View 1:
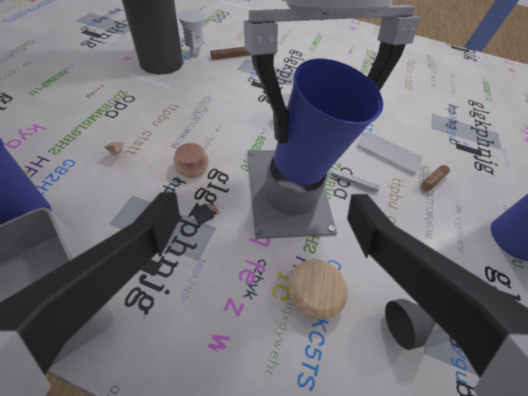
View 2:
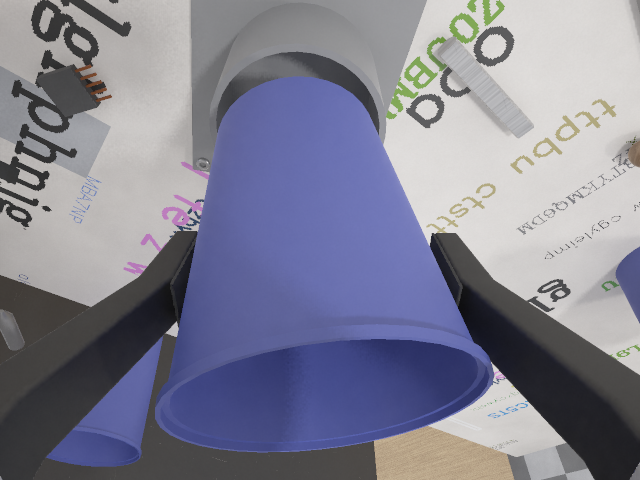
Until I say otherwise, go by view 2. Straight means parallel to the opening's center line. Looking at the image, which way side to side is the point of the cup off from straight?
Left
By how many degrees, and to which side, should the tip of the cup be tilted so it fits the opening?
7° to the right
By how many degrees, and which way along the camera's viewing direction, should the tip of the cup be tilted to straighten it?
5° away from the camera
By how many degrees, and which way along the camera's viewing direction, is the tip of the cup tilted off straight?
5° toward the camera
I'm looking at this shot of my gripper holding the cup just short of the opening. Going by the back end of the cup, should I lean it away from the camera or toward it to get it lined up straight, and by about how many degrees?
Toward the camera, 5°
